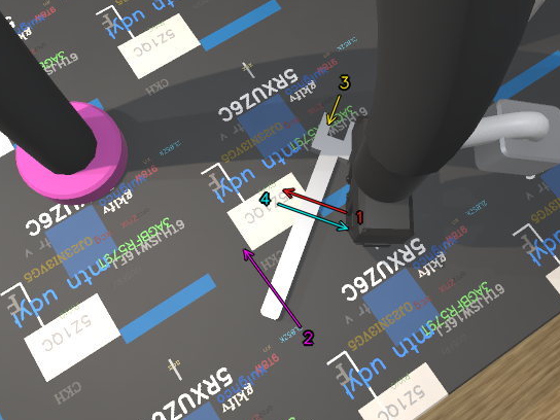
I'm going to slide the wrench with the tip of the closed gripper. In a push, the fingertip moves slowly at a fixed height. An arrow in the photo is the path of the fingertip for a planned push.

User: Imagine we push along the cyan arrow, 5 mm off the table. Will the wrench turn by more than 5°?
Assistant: Yes.
